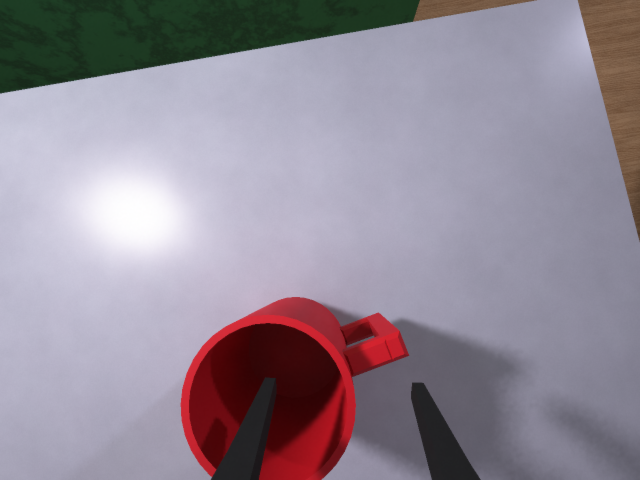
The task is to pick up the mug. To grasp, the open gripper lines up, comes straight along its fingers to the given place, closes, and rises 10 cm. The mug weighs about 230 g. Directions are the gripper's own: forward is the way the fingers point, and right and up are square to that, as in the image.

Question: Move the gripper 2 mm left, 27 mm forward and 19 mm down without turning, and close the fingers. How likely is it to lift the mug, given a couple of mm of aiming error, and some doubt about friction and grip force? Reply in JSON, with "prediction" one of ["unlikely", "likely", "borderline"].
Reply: {"prediction": "likely"}
